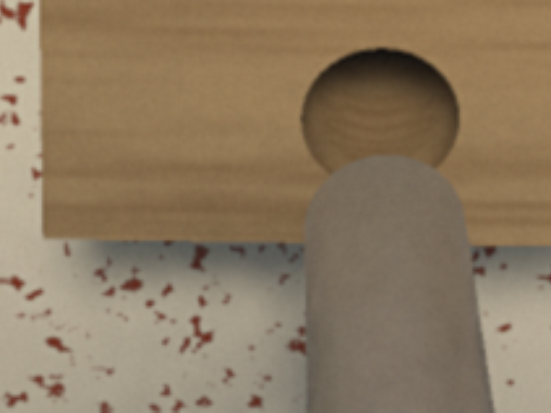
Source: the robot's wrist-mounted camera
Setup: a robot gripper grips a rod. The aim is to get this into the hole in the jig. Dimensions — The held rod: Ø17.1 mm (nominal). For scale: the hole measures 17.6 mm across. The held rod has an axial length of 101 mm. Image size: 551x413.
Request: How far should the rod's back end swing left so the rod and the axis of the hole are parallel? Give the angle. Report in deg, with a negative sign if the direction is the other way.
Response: 2.0

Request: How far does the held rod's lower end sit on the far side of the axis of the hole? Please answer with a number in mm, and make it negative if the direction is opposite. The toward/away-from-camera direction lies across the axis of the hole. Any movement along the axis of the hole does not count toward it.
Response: 6

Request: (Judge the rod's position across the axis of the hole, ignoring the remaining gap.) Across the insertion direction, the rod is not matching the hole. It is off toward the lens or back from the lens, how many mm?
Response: Back from the lens, 6 mm.
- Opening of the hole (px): [380, 119]
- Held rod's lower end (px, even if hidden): [383, 216]
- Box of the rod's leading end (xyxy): [323, 162, 444, 269]
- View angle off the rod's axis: 32.0°
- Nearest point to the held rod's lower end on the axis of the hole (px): [381, 163]
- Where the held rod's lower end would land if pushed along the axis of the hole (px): [382, 171]
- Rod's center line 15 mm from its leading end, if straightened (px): [385, 299]
